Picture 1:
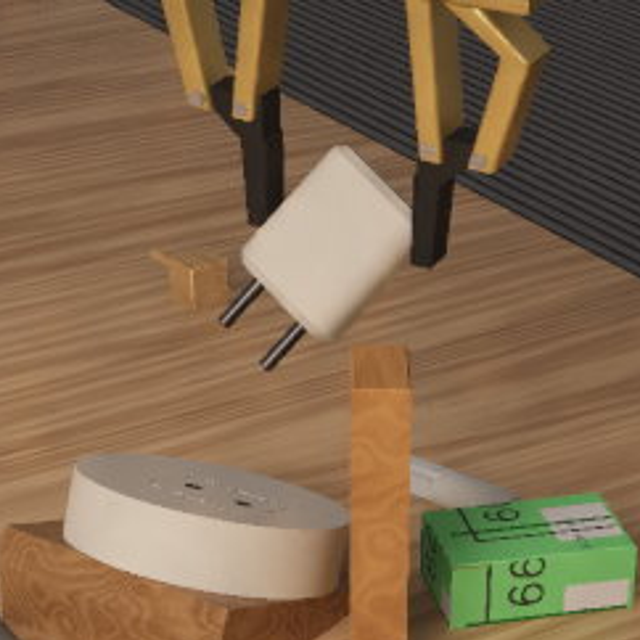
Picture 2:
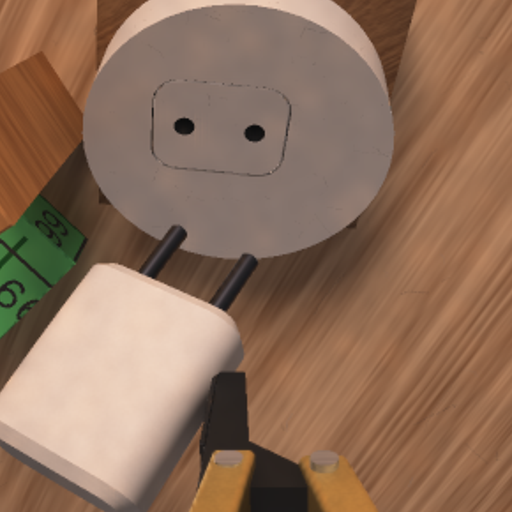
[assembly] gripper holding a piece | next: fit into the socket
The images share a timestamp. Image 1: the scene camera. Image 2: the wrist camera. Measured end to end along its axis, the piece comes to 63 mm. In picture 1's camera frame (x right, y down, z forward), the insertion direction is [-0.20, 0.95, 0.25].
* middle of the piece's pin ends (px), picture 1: [243, 346]
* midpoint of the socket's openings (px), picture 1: [218, 495]
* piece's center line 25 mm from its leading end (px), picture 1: [300, 283]
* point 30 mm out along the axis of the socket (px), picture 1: [237, 397]
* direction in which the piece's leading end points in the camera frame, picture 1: [-0.68, 0.70, 0.23]
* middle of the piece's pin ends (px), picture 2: [215, 243]
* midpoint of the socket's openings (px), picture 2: [219, 129]
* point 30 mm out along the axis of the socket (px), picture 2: [210, 198]
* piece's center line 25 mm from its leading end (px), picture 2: [155, 328]
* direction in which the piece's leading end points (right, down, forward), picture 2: [0.48, -0.80, 0.36]
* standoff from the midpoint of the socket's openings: 45 mm
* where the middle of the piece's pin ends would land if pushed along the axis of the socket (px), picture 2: [227, 133]
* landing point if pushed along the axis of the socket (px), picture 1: [214, 492]

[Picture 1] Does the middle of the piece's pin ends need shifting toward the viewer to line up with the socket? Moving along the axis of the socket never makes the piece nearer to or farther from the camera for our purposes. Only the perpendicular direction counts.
yes

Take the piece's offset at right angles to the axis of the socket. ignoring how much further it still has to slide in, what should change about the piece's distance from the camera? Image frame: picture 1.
make it closer

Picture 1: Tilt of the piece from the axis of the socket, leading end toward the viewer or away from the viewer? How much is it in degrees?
3 deg away

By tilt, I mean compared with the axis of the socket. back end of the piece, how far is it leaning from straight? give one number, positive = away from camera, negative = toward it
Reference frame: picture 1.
-3°

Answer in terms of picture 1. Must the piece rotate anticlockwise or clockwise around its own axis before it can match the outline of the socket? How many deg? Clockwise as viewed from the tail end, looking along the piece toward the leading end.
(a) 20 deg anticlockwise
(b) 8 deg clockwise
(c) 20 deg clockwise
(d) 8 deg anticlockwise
b

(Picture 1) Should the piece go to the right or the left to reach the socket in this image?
The right

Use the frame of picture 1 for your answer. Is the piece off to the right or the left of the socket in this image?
The left

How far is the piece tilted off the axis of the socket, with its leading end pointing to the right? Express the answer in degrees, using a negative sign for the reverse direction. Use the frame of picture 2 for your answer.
26
